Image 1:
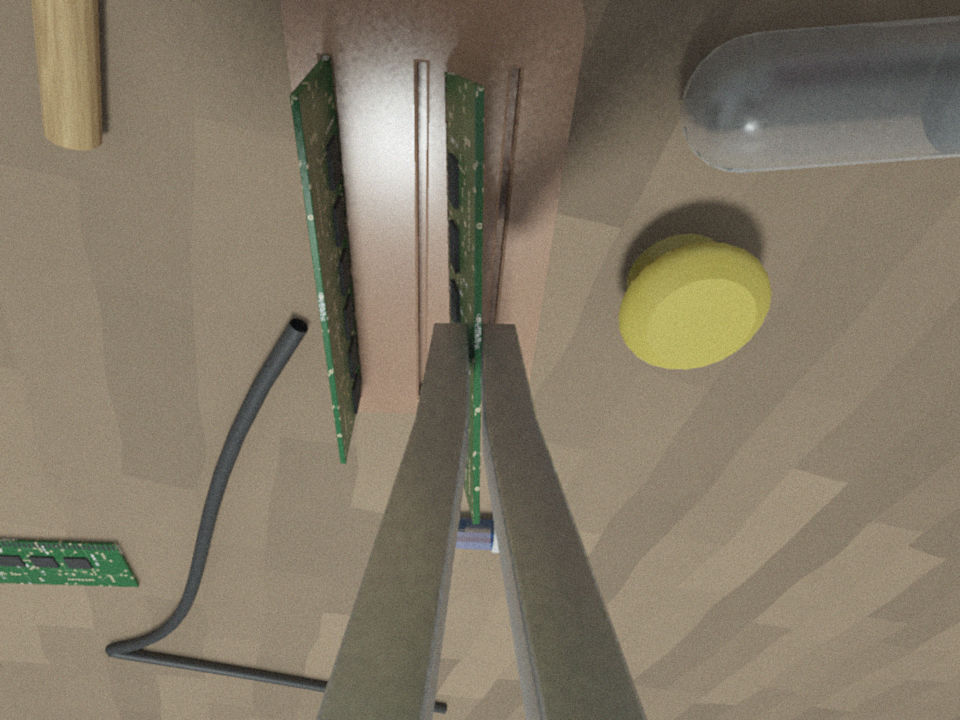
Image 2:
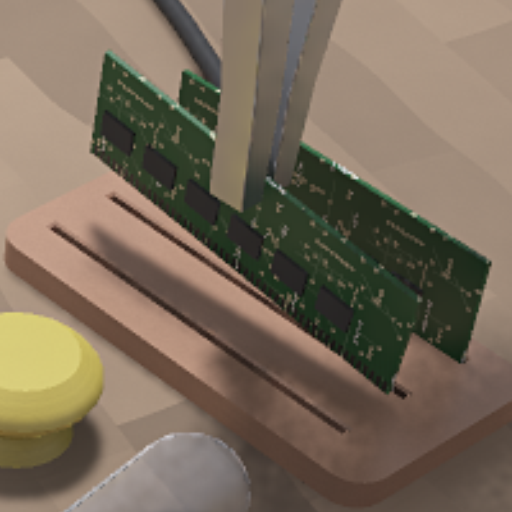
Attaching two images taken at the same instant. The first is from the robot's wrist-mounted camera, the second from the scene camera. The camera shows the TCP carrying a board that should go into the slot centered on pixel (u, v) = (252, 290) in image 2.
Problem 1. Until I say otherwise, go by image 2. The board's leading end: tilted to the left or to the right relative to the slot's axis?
Left
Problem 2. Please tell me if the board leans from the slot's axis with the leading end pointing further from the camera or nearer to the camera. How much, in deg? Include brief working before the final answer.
Leading end at [236, 268]
20 mm back along its center line: [249, 213]
If it were straight, that would be at [249, 199]
The difference has a component of 12.2 px nearer to the camera
At about 2.57 px/mm, that's 12.2 / 2.57 = 4.7 mm
Its rear end leans asin(4.7 / 20) = 14° that way, so its leading end points further from the camera
So: 14° further
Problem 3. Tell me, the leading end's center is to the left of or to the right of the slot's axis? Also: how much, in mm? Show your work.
Leading end at [236, 268], slot at [252, 290]
Gap along the axis ≈ 10.6 mm
Pushed straight in, it lands at [229, 304]
Its miss has a component of 20.1 px to the left
Scale that way ≈ 4.2 px/mm
Offset = 20.1 / 4.2 = 4.8 mm
So: 4.8 mm left
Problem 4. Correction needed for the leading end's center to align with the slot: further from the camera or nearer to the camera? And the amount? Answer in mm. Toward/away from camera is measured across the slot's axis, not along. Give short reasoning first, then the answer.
Image 2: leading end at [236, 268], slot at [252, 290]
Image 1: leading end at [451, 286], slot at [421, 264]
Let g be the gap along the axis, d the offset away from image 2's camera, and s the offset to the right in image 2
s ≈ -4.8 mm
In image 2 it looks 4.5 mm out along the axis: 0.8 g + 0.6 d = 4.5
In image 1 it looks 8.1 mm across the axis (right is positive): -0.73 d - 0.69 s = 8.1
Solving: g = 10.5 mm, d = -6.6 mm
So: 6.6 mm further
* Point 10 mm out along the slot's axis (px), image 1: [419, 284]
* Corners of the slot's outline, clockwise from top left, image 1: [416, 73], [426, 73], [425, 393], [418, 392]
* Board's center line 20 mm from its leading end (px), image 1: [465, 320]
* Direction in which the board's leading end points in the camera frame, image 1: [-0.20, -0.50, 0.85]
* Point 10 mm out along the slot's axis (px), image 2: [259, 257]
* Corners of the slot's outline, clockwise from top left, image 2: [114, 200], [120, 197], [402, 388], [396, 392]
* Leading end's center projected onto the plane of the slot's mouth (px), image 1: [452, 264]
